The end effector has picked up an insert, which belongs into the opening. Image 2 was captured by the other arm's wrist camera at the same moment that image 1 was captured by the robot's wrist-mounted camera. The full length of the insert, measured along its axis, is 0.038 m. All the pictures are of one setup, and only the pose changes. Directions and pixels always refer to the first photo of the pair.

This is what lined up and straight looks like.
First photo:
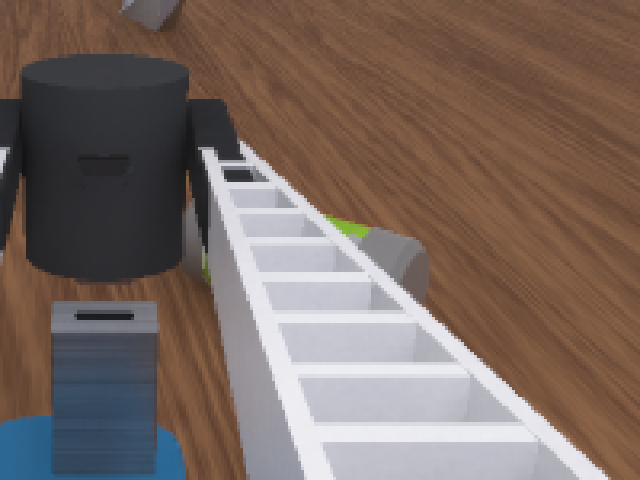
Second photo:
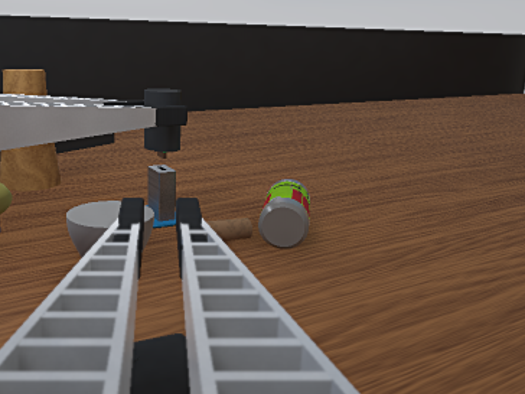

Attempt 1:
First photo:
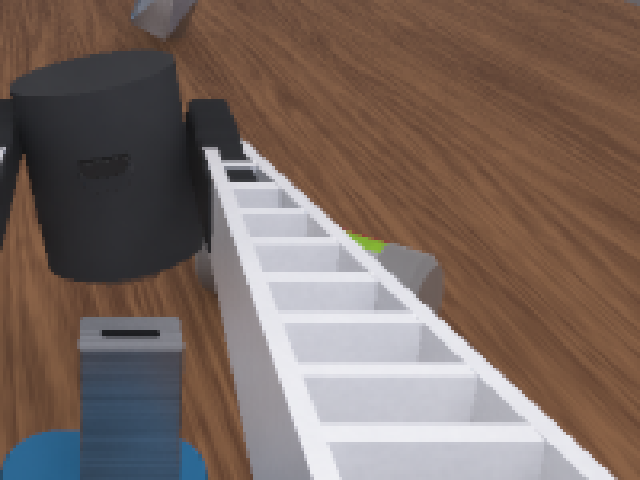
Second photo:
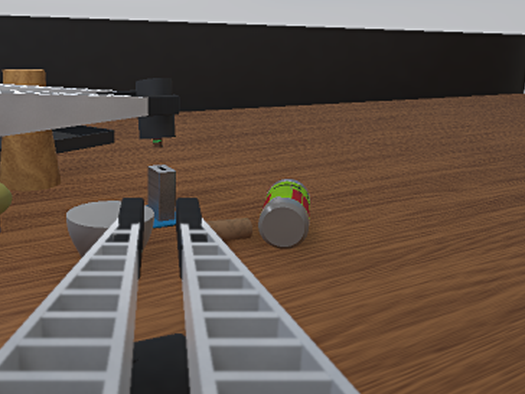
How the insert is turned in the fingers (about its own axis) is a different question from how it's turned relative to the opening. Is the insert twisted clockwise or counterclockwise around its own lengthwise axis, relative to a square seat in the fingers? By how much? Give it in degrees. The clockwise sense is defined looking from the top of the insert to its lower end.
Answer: 0.1° counterclockwise

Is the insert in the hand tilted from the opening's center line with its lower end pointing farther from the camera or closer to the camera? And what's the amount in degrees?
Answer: 1.1° farther

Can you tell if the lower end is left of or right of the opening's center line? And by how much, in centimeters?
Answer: 0.00 cm

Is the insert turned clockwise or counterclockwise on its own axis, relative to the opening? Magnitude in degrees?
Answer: 0.0°

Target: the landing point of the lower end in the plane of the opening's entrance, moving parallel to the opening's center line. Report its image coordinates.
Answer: (130, 341)

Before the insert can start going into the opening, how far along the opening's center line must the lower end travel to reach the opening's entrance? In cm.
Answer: 1.21 cm

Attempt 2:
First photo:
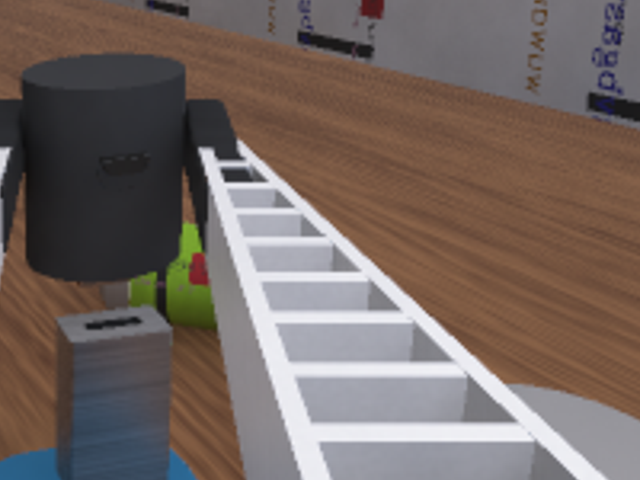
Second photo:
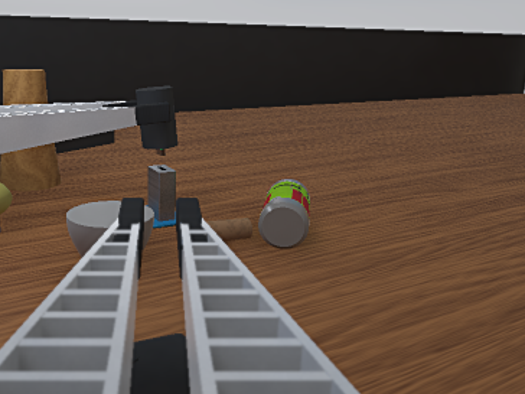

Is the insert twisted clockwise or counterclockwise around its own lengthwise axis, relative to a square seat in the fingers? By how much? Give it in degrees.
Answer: 17.4° counterclockwise

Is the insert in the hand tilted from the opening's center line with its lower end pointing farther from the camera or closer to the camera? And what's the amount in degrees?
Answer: 6.7° farther

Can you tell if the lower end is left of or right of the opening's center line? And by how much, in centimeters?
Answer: 0.16 cm left

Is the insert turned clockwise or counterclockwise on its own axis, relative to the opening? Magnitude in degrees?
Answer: 0.5° clockwise

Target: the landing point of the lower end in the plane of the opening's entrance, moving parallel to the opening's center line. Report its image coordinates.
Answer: (104, 324)

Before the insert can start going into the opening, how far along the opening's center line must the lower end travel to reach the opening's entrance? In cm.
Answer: 0.78 cm
